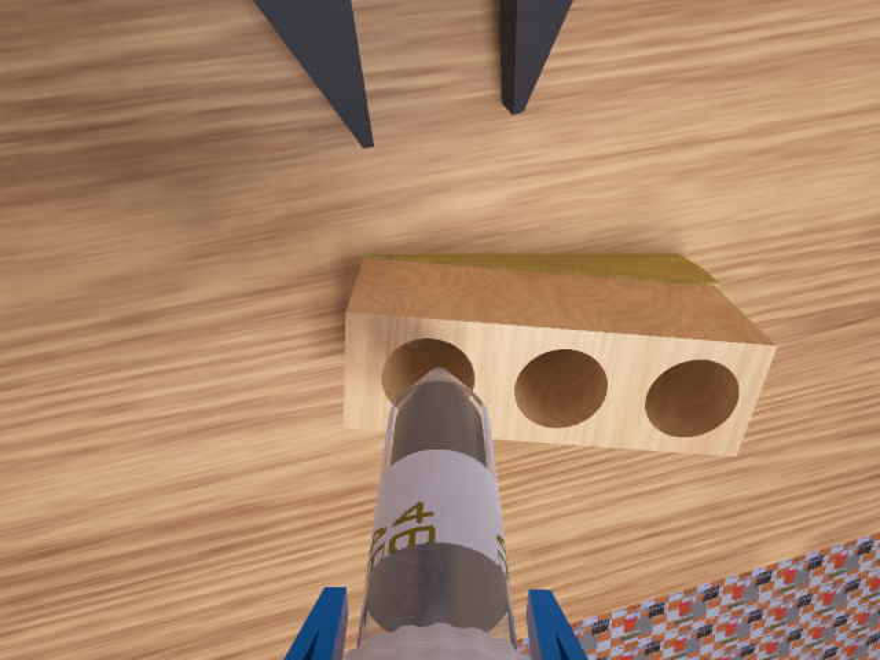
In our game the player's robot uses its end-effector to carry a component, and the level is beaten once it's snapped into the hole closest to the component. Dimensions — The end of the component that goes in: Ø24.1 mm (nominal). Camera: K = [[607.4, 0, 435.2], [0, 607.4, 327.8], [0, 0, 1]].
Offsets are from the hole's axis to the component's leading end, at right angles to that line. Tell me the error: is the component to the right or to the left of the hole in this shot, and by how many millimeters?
To the right, 3.0 millimeters
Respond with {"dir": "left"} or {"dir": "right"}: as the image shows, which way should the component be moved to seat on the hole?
{"dir": "left"}
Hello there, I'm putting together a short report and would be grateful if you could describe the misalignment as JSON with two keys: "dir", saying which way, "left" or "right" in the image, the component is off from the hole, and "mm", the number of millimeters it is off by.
{"dir": "right", "mm": 3.0}
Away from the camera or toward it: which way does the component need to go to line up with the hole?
away
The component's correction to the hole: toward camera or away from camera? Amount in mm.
Away from camera, 6.9 mm.
